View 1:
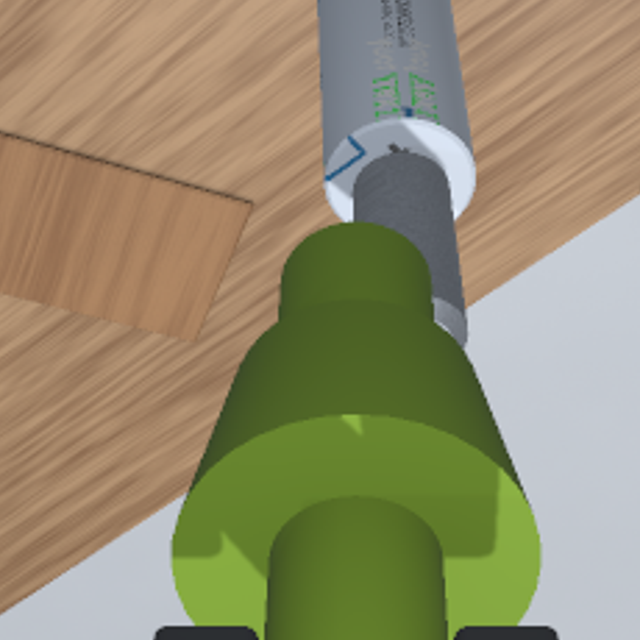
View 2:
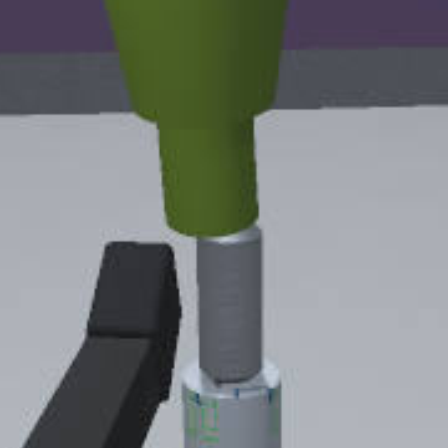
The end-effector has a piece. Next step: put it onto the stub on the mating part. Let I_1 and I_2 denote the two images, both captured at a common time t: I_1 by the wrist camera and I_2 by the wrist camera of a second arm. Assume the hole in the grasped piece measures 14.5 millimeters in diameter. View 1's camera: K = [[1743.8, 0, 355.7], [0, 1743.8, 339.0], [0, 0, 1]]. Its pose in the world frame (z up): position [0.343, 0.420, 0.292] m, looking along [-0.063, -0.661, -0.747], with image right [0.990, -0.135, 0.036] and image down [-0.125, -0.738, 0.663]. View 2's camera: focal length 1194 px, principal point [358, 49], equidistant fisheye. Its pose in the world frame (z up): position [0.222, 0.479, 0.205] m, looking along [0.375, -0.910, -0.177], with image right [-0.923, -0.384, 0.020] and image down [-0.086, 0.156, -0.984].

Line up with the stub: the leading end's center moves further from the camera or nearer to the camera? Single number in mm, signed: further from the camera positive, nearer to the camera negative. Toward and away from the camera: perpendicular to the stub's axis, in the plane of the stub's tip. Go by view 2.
17.7

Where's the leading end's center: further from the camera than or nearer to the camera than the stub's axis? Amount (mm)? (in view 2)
nearer, 17.7 mm

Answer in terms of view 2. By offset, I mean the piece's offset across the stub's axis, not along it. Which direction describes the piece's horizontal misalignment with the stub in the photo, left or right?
Left

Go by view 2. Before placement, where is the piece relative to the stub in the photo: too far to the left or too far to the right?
It's too far to the left.

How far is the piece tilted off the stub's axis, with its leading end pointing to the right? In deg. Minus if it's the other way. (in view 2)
3

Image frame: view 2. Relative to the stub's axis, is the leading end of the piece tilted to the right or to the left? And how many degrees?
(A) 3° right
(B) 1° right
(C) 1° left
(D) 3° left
A

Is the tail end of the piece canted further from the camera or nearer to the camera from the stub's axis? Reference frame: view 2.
nearer

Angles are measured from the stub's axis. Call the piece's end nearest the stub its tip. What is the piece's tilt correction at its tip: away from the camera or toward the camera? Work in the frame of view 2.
The tip needs 8° toward the camera.
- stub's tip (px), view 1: [415, 346]
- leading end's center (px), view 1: [356, 286]
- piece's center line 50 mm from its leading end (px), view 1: [356, 561]
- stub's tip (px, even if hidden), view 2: [229, 222]
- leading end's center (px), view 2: [212, 217]
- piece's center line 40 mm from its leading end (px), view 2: [198, 19]
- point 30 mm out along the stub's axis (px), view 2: [228, 82]
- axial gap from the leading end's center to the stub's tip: 7.0 mm
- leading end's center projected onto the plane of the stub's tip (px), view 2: [212, 251]
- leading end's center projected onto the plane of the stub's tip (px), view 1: [354, 249]

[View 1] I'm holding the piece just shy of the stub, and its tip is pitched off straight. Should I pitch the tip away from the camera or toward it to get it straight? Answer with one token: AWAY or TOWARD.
TOWARD

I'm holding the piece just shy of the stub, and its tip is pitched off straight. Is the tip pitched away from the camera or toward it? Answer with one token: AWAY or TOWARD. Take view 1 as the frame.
AWAY
